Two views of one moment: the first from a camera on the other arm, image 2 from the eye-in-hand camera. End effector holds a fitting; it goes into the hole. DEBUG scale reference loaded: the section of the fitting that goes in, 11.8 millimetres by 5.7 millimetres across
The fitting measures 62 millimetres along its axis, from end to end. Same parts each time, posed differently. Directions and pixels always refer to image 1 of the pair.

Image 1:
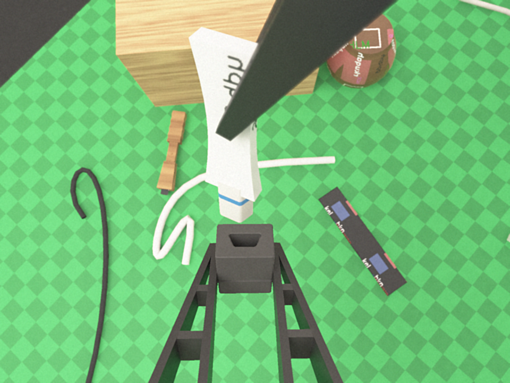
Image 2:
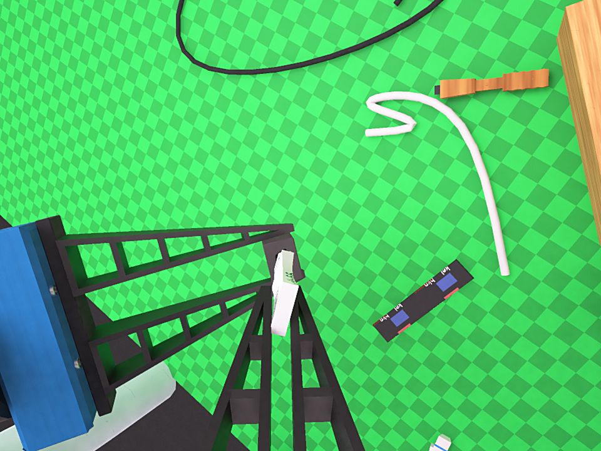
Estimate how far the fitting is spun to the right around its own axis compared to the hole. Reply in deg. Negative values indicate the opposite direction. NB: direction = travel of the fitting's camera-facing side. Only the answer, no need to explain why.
-27.8
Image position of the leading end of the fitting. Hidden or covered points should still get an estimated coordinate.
(234, 213)
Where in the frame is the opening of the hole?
(244, 239)
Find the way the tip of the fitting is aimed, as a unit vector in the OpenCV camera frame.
[-0.03, 0.63, 0.78]
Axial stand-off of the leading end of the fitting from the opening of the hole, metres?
0.0162 m

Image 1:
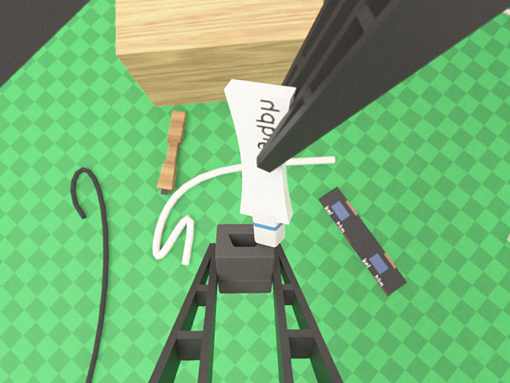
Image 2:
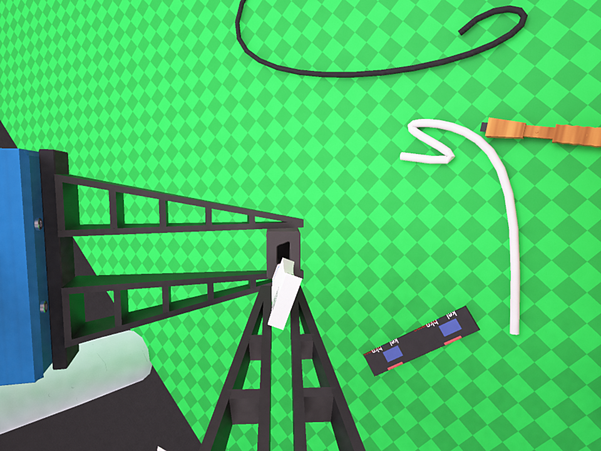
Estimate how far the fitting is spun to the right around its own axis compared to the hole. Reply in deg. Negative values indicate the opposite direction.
-20.8
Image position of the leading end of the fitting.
(267, 239)
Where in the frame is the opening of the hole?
(244, 239)
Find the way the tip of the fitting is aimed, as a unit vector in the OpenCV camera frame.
[0.06, 0.70, 0.72]
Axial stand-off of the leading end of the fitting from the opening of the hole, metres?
0.0020 m

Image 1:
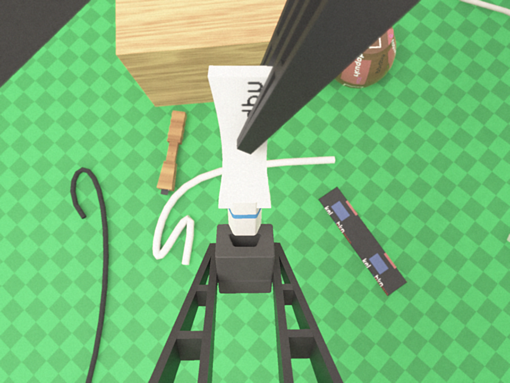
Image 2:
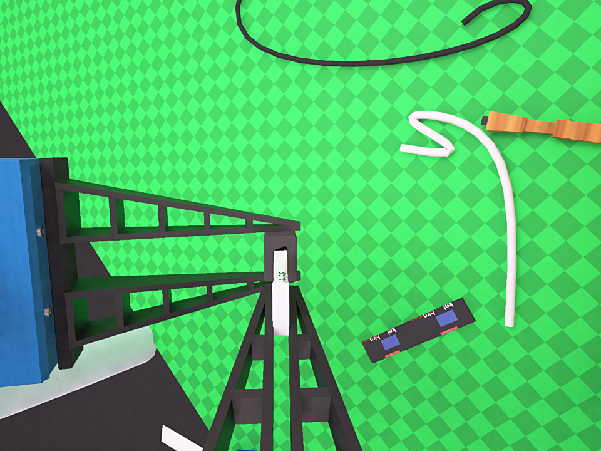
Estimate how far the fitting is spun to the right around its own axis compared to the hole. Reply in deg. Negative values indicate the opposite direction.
0.0
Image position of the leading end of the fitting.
(244, 229)
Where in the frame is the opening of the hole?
(244, 239)
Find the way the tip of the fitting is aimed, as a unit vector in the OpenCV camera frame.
[-0.02, 0.69, 0.72]
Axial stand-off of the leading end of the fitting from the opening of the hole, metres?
0.0062 m

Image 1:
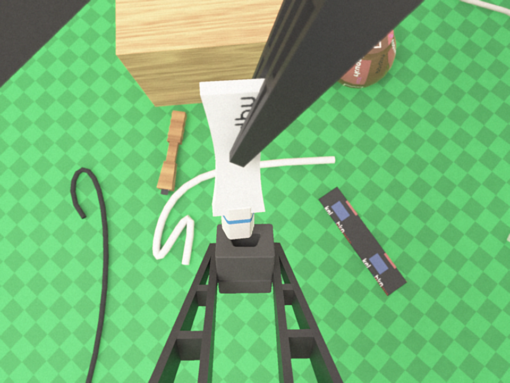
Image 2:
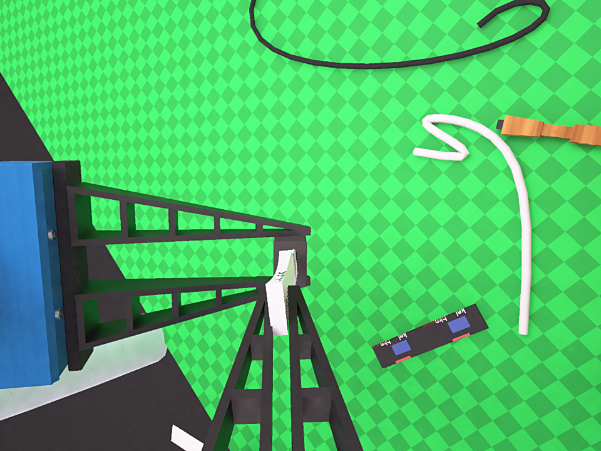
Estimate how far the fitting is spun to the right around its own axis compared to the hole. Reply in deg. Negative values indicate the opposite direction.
6.4
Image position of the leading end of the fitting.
(238, 232)
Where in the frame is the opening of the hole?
(244, 239)
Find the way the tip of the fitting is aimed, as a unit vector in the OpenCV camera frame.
[-0.02, 0.64, 0.77]
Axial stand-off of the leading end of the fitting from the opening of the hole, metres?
0.0044 m
